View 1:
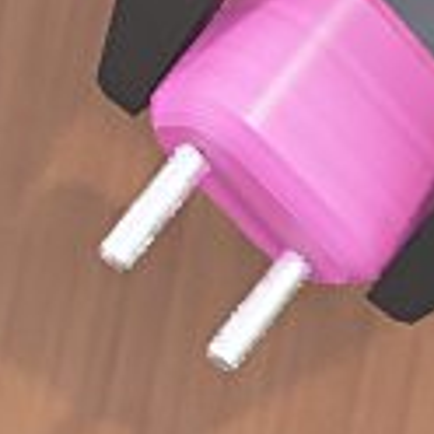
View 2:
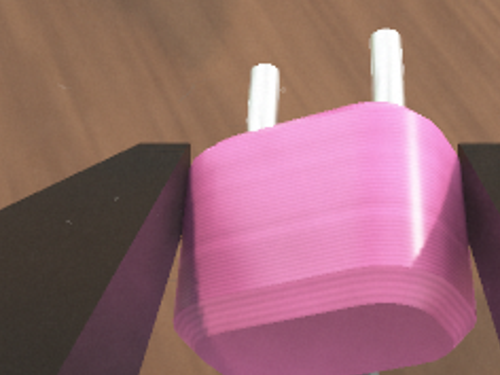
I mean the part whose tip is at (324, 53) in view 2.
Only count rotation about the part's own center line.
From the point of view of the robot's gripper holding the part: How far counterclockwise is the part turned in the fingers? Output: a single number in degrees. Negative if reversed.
25
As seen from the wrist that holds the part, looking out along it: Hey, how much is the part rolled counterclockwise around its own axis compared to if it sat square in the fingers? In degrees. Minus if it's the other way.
25
